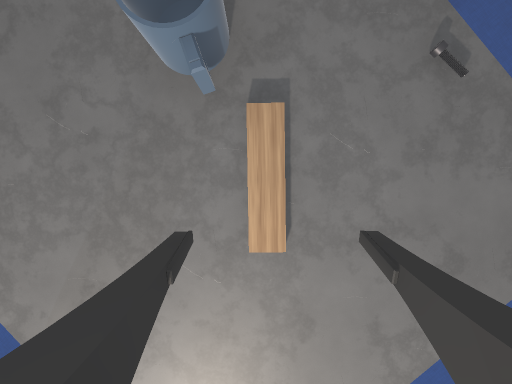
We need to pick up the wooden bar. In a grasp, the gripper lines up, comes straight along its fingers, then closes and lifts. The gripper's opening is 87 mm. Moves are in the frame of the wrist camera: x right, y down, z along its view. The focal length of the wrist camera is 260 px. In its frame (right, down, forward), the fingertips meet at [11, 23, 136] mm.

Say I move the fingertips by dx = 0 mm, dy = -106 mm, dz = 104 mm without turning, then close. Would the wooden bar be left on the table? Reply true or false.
true

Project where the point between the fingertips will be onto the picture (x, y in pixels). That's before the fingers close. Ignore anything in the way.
[267, 102]
